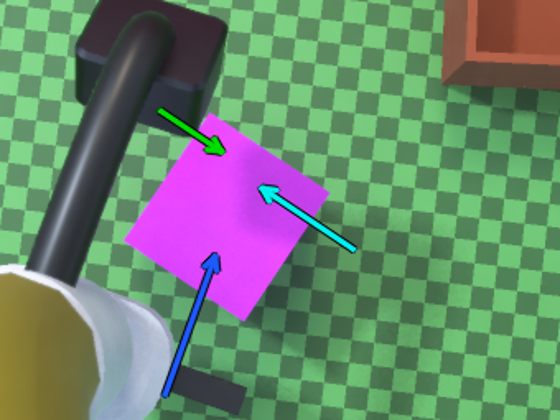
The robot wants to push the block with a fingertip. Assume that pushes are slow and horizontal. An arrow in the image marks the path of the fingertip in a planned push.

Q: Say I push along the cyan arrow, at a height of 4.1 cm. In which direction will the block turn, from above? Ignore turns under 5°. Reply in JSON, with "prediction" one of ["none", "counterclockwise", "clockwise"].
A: {"prediction": "counterclockwise"}
